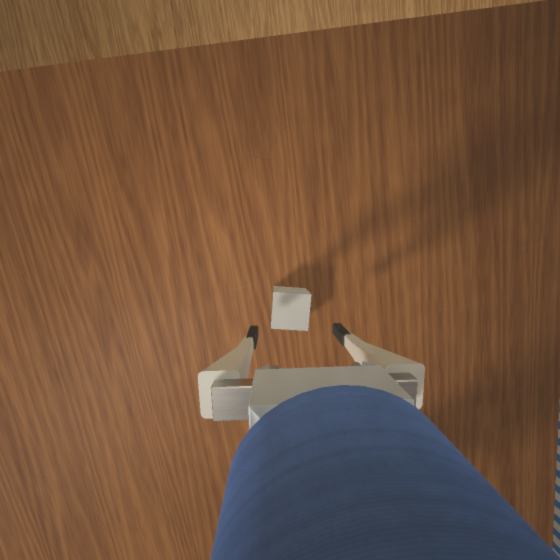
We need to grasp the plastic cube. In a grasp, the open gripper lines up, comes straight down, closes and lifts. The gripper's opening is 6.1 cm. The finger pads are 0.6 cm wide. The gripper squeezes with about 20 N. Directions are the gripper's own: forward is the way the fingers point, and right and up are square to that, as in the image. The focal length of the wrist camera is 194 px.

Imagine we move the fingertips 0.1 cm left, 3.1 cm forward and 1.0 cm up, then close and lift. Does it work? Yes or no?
Yes
